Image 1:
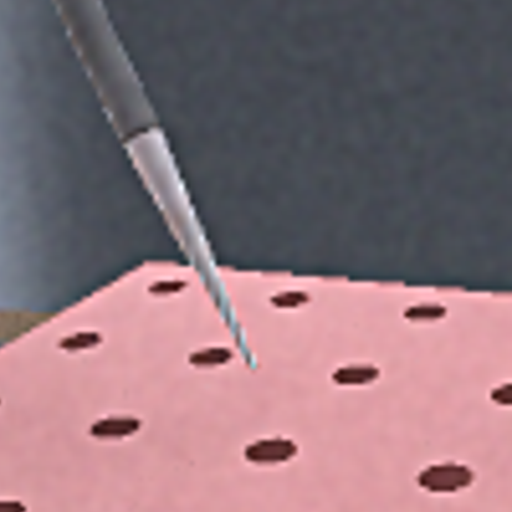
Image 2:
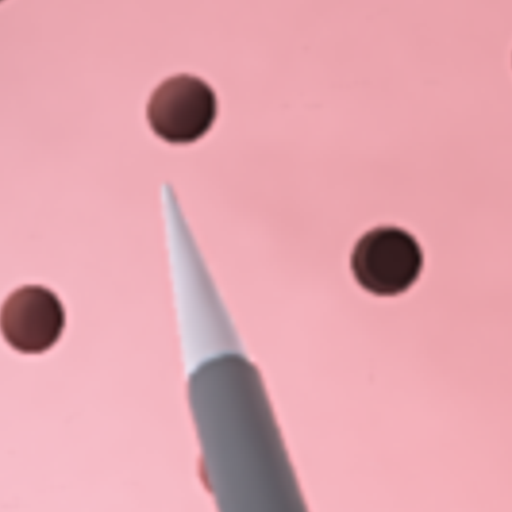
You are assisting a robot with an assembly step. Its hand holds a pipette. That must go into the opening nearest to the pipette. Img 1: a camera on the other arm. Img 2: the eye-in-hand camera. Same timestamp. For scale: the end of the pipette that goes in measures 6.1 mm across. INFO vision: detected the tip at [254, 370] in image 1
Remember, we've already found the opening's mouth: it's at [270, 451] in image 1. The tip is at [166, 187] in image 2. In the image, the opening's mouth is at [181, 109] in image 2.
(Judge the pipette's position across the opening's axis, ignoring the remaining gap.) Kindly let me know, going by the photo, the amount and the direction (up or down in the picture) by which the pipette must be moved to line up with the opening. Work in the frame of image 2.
Up, 9.5 mm
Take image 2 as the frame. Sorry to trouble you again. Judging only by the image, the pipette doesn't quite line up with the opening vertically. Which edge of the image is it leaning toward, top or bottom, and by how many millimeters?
Bottom, 9.5 mm
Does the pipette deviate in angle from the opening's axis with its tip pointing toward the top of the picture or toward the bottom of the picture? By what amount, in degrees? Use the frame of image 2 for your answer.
Up, 28°
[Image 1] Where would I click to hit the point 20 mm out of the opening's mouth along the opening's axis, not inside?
[253, 332]
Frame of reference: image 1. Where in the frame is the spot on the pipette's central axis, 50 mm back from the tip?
[114, 80]
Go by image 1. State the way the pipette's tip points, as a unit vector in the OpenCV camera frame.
[0.43, 0.90, 0.08]
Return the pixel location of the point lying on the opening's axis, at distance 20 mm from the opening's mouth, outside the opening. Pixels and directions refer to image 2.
[148, 91]
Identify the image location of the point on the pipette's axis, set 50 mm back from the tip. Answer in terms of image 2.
[243, 448]
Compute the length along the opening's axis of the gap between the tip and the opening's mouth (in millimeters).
9.9 mm
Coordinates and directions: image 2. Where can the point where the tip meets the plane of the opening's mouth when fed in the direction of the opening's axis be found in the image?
[181, 190]
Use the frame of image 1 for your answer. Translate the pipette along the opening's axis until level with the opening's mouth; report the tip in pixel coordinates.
[262, 425]
